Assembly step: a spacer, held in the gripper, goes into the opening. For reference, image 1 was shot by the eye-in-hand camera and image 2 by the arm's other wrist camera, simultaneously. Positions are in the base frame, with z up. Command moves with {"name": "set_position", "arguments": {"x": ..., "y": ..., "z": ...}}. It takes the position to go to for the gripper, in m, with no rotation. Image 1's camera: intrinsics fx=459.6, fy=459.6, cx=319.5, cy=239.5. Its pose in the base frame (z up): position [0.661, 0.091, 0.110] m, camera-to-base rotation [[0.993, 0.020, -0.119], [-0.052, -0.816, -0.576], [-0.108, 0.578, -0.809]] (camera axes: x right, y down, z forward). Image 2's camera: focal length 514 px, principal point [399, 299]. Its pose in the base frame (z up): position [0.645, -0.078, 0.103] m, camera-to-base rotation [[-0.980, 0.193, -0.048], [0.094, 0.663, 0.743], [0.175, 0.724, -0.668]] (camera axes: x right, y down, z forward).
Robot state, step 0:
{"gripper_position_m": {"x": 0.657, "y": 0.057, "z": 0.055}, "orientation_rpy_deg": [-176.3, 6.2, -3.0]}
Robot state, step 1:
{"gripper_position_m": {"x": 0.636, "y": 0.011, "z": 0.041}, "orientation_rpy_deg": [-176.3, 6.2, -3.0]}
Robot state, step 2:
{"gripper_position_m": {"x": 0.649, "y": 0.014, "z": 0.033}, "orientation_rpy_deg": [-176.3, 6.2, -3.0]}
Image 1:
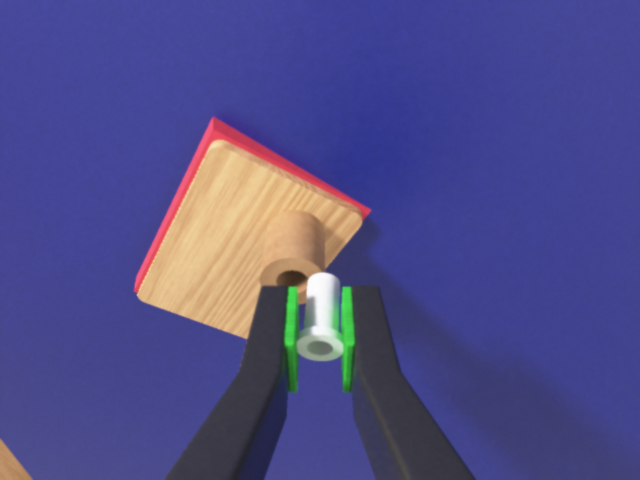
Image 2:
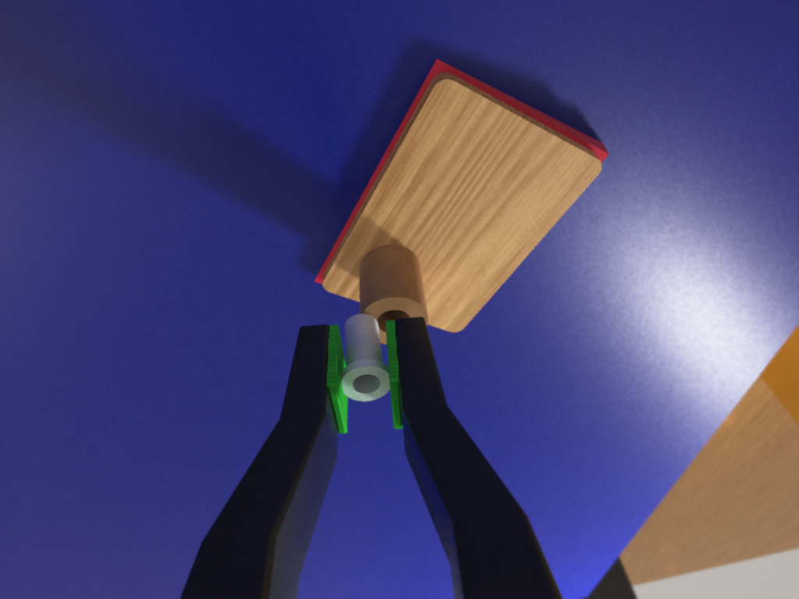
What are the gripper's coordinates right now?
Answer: {"x": 0.649, "y": 0.014, "z": 0.033}
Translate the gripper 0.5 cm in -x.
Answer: {"name": "set_position", "arguments": {"x": 0.644, "y": 0.014, "z": 0.033}}
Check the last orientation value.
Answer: [-176.3, 6.2, -3.0]
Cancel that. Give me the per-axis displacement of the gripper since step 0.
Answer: {"x": -0.008, "y": -0.043, "z": -0.022}
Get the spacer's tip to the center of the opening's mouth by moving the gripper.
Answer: {"name": "set_position", "arguments": {"x": 0.641, "y": 0.014, "z": 0.033}}
